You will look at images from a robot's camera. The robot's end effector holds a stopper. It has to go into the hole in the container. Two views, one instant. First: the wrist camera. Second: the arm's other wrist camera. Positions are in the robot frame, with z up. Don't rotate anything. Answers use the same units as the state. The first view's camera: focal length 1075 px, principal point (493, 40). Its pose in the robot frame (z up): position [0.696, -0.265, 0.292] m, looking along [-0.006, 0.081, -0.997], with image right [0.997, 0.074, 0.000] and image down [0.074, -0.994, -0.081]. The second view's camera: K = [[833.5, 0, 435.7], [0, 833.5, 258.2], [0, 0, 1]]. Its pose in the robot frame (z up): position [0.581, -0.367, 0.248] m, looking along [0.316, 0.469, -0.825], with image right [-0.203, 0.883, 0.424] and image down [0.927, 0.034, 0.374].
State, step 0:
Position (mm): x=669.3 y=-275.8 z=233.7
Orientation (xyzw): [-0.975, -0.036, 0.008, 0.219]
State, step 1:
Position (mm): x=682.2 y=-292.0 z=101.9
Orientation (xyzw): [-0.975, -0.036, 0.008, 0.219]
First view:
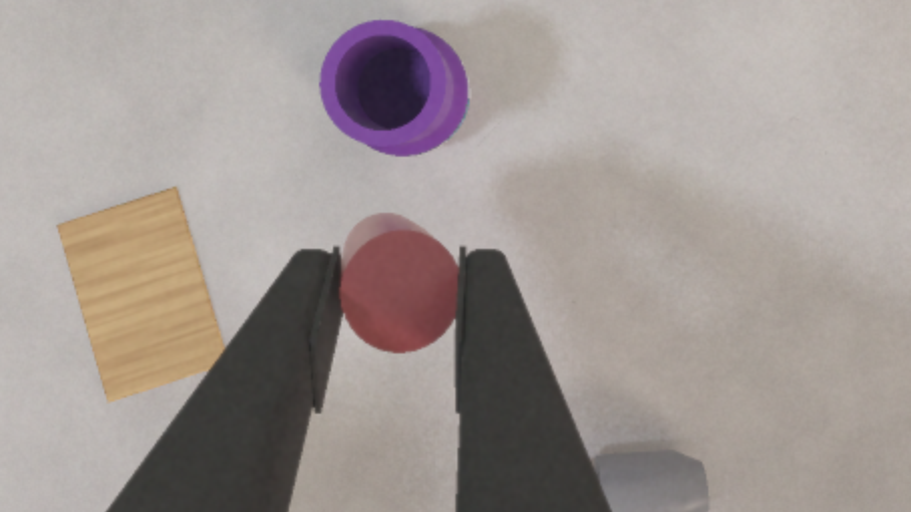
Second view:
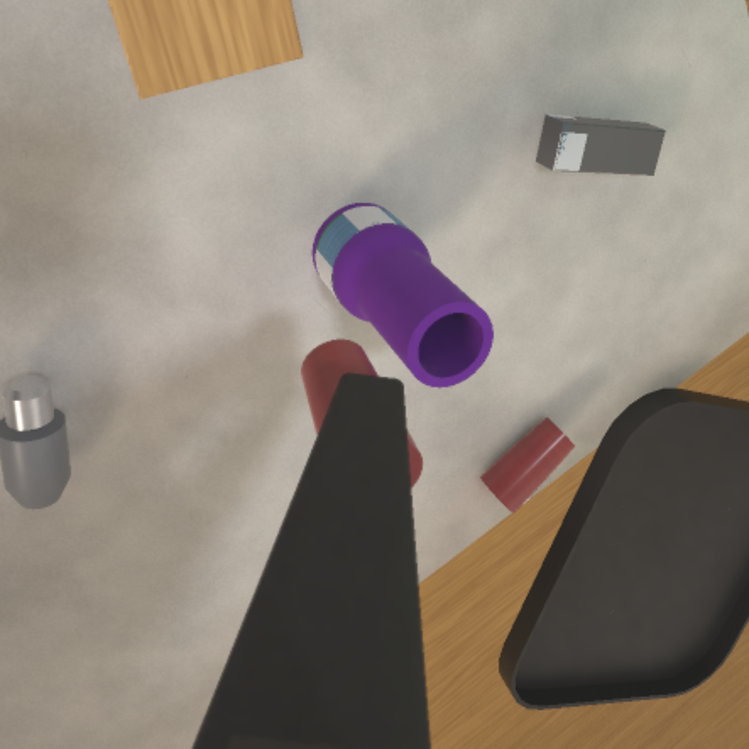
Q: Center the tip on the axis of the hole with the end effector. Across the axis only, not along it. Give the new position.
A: x=678.6 y=-257.8 z=101.9
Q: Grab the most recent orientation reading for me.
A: [-0.975, -0.036, 0.008, 0.219]
